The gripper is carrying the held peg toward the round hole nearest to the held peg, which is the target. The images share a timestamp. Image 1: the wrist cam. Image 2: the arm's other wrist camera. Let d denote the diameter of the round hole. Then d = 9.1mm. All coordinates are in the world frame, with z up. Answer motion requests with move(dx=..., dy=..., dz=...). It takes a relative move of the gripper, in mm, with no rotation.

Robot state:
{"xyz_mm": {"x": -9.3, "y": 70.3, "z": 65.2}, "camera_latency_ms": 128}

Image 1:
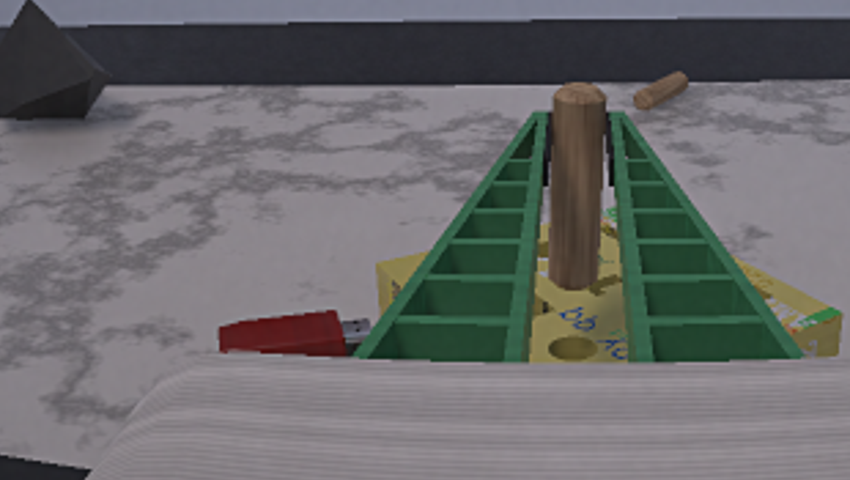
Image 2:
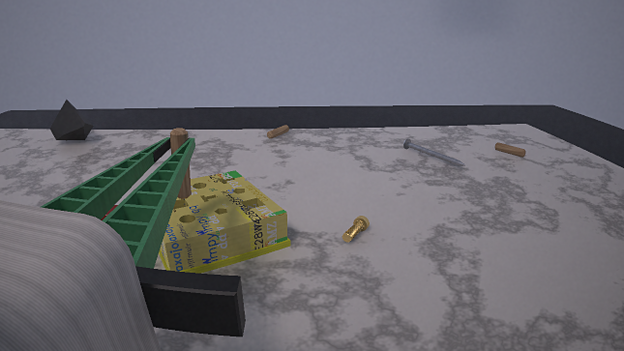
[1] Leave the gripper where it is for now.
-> move(dx=0.0, dy=0.0, dz=0.0)
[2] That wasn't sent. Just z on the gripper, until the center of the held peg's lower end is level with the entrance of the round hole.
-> move(dx=0.0, dy=0.0, dz=-14.1)
